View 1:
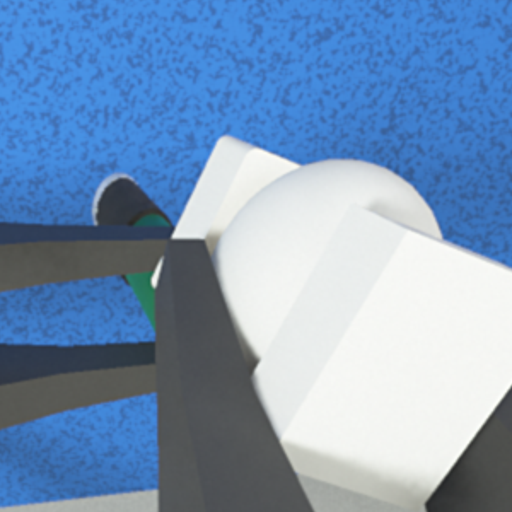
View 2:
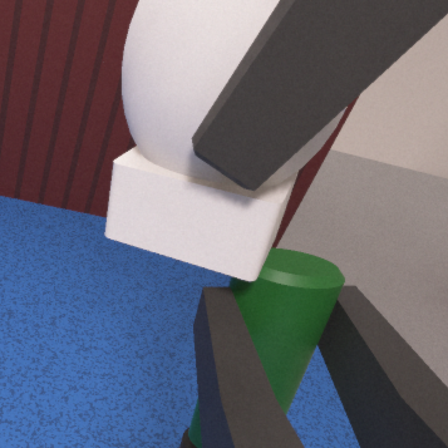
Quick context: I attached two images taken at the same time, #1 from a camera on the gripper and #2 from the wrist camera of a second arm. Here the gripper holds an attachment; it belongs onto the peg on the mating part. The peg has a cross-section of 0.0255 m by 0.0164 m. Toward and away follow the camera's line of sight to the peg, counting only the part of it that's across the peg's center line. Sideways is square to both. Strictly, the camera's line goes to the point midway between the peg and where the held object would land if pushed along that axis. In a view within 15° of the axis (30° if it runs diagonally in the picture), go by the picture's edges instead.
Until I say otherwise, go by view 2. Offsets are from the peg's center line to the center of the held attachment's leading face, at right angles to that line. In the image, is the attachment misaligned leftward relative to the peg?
Yes
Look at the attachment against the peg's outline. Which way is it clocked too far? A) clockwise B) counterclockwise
A
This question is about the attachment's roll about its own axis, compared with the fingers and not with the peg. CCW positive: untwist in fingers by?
+20°
